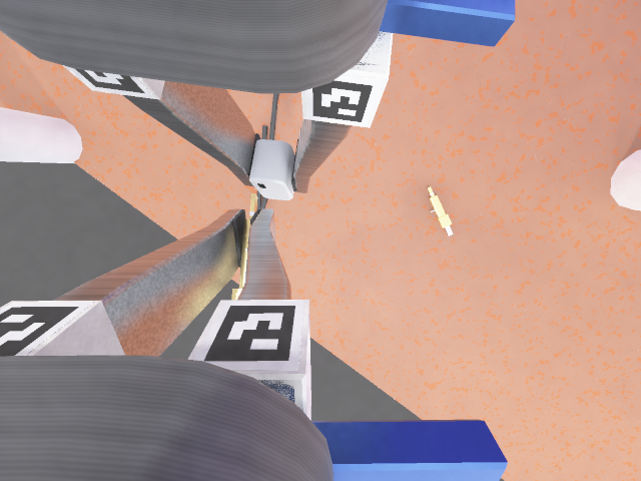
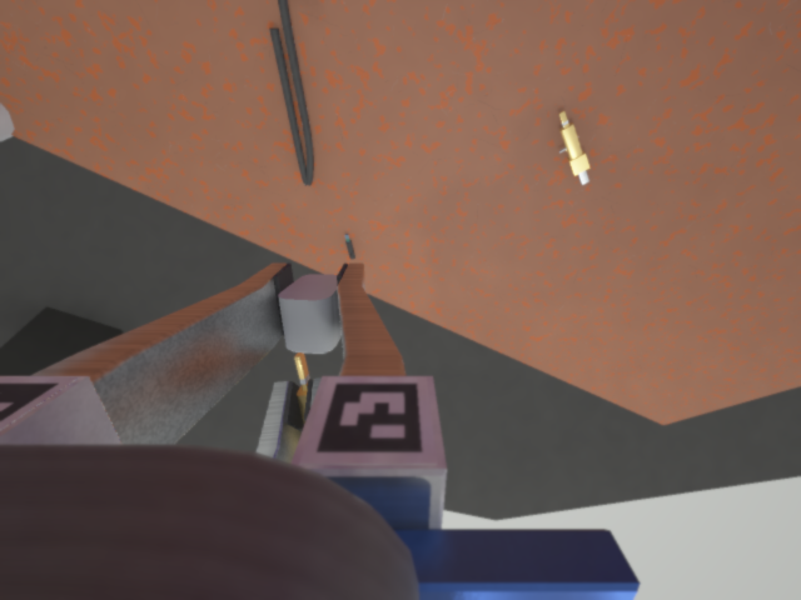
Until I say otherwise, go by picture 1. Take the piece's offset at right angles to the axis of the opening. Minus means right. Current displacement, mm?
2.5 mm
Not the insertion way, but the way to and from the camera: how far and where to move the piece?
1.6 mm closer to the camera
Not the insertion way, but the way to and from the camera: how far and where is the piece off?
1.6 mm too far from the camera
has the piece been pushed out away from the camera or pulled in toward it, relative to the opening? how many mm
pushed out away from the camera, 1.6 mm
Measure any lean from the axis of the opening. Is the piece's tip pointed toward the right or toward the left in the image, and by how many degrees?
Toward the left, 6°
